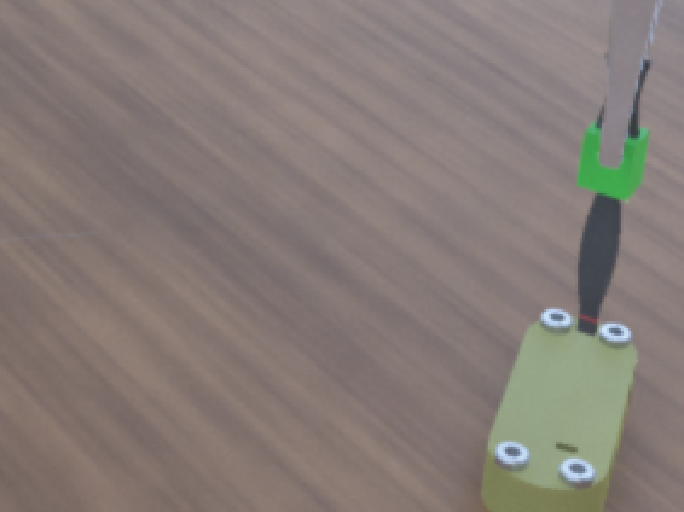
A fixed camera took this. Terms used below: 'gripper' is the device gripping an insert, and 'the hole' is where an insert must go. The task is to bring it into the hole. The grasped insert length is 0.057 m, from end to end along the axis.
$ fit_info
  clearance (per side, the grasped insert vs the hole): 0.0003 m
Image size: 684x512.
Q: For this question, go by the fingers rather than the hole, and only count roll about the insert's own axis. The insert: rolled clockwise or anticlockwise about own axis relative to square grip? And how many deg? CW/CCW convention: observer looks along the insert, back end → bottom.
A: Unclear from this view: probably between 31 degrees clockwise and 20 degrees anticlockwise. A closer look or another angle would help.
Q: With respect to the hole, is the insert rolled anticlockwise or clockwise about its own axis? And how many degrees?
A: Hard to tell from this view: probably between 18 degrees clockwise and 33 degrees anticlockwise. A closer look or another angle would help.
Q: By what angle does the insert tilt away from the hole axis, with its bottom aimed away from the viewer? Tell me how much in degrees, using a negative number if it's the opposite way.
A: -2
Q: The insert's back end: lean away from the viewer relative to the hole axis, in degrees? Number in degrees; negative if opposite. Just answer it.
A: 2
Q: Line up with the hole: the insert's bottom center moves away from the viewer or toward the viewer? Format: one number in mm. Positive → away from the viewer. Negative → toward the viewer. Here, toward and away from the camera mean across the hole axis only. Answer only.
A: -1.1
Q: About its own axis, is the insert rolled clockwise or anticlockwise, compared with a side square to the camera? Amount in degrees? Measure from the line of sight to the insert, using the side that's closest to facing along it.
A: Unclear from this view: probably between 60 degrees clockwise and 9 degrees clockwise. I'd look again from closer, or from another side.
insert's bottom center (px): (586, 332)
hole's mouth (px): (566, 447)
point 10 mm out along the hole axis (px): (573, 404)
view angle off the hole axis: 56 degrees
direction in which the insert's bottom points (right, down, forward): [-0.09, 0.95, 0.28]
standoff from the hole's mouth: 25.5 mm
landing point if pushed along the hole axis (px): (568, 444)
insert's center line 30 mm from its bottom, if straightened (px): (608, 193)
